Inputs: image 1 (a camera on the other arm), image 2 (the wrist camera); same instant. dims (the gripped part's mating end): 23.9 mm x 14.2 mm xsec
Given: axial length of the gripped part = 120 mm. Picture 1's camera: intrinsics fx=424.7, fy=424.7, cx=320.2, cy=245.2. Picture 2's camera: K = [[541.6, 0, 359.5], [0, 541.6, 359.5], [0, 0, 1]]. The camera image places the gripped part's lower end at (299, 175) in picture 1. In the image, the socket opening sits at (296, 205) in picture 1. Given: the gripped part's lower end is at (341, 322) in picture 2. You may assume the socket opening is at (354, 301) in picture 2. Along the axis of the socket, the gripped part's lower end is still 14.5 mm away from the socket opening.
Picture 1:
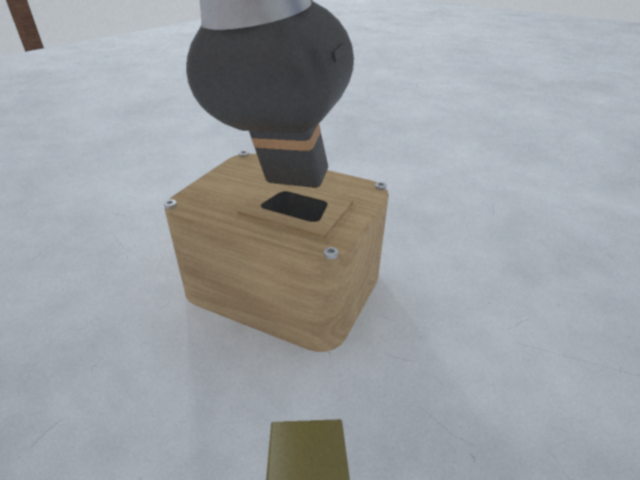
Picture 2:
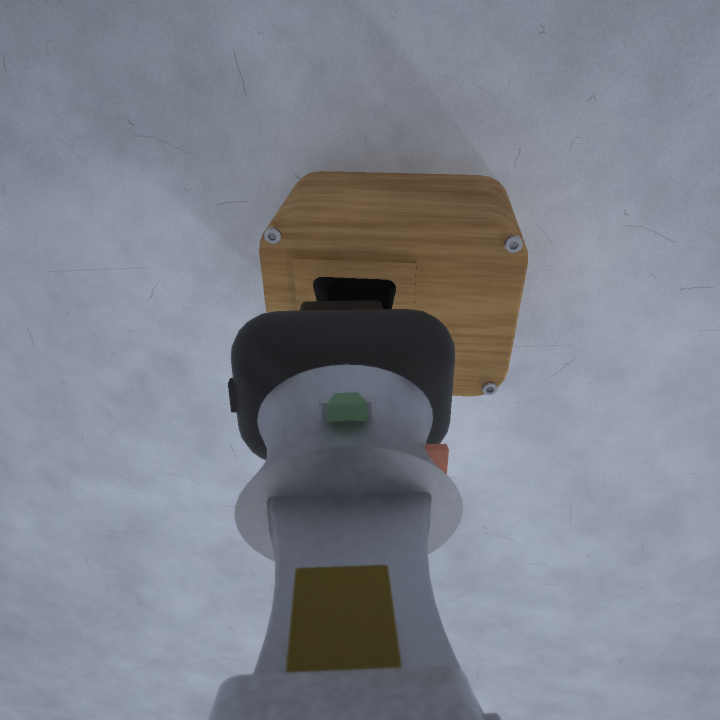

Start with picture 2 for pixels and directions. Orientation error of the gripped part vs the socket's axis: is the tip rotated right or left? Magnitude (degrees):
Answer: Left, 6°
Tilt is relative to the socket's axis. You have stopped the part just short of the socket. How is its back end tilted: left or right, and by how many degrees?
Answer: Right, 6°
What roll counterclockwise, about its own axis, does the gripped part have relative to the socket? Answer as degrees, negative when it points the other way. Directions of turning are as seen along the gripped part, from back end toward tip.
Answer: 0
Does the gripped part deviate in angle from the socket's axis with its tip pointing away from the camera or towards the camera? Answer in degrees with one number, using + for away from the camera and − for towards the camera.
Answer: 12
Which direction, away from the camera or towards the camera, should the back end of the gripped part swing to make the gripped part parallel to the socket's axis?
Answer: Away
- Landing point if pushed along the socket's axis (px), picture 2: (347, 299)
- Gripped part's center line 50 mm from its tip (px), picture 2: (345, 404)
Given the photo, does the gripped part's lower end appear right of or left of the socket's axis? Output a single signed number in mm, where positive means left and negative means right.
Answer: 2
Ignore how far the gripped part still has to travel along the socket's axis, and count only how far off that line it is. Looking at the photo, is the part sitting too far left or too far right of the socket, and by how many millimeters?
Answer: Too far left, 2 mm
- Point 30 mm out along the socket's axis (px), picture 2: (341, 354)
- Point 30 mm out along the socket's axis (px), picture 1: (294, 134)
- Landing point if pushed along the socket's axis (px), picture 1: (300, 207)
